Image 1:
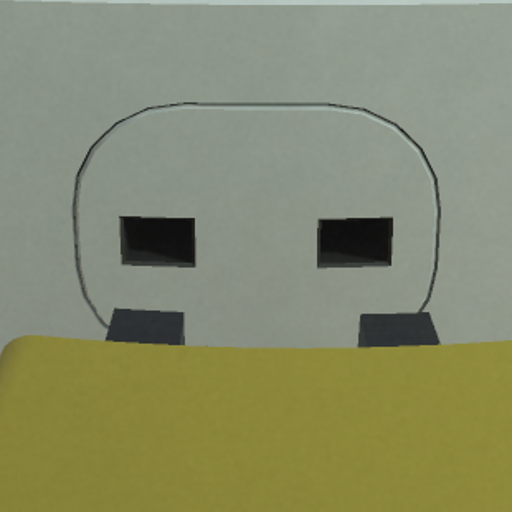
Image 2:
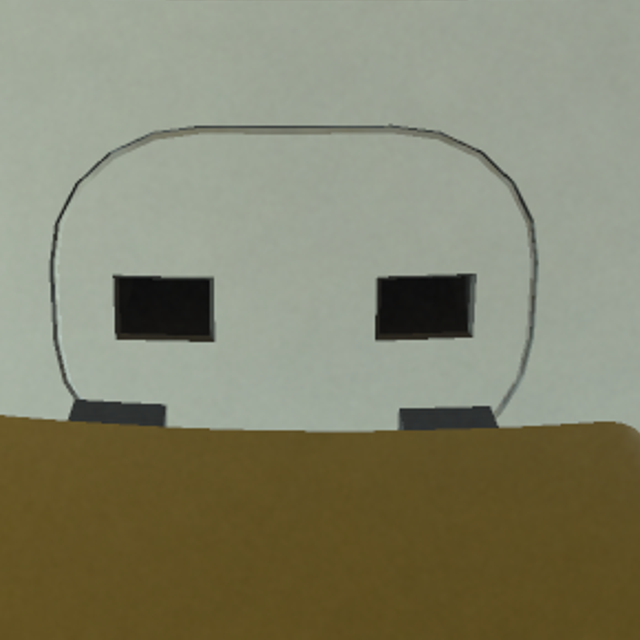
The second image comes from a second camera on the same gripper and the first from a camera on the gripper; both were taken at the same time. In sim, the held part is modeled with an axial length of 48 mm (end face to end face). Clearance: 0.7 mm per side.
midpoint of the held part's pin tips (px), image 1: (271, 329)
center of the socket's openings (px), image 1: (256, 244)
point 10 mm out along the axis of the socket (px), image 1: (255, 282)
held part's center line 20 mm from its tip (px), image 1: (277, 468)
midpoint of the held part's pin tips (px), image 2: (282, 430)
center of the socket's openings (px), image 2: (295, 310)
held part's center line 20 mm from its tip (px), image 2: (287, 594)
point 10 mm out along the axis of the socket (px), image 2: (299, 363)
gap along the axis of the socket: 2.02 cm
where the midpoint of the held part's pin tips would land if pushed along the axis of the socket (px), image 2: (277, 310)
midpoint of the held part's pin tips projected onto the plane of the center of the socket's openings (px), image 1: (269, 243)

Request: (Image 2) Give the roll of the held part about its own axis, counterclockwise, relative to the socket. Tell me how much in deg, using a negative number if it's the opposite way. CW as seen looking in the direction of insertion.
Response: -1.2

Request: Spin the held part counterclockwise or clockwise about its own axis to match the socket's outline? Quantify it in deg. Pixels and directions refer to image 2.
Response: counterclockwise, 1.2°

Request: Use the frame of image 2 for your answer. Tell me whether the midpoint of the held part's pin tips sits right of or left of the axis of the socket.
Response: left

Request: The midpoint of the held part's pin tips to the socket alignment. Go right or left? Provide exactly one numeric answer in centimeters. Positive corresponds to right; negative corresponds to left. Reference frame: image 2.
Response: 0.15

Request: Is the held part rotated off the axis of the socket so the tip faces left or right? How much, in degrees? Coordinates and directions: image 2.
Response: right, 0.2°

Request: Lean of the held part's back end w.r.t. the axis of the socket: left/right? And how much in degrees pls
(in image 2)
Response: left, 0.2°

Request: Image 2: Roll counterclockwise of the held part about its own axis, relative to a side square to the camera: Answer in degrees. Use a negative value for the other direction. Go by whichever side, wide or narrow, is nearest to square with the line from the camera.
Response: -2.8

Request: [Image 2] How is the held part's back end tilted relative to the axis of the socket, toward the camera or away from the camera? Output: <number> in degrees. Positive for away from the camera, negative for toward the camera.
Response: -2.7

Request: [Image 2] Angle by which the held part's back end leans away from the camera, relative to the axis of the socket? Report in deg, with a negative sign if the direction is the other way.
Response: -2.7

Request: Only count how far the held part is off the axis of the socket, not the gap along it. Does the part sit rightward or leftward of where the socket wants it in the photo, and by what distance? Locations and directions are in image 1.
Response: Rightward, 1.5 mm

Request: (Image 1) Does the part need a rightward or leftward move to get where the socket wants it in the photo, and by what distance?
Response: Leftward, 1.5 mm
